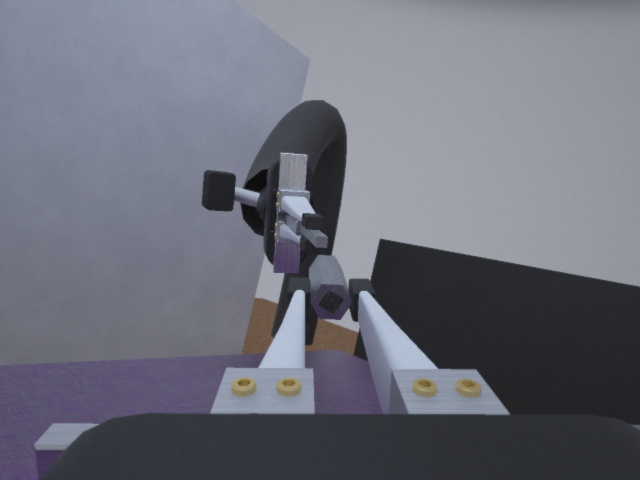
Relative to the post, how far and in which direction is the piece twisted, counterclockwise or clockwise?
It's twisted 28° clockwise.
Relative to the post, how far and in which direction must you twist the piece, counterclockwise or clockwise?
Twist it 28° counterclockwise.
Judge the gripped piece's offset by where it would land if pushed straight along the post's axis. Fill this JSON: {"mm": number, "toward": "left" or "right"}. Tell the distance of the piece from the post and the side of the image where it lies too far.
{"mm": 8.7, "toward": "left"}
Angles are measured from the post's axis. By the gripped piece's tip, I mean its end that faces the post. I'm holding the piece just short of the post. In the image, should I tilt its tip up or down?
Down
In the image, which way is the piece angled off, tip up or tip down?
Tip up
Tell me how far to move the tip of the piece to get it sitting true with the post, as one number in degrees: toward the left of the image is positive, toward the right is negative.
10°
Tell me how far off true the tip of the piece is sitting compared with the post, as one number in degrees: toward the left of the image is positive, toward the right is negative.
-10°
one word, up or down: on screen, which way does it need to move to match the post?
up
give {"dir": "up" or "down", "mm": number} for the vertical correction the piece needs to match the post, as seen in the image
{"dir": "up", "mm": 3.3}
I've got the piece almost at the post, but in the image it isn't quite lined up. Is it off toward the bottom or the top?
bottom
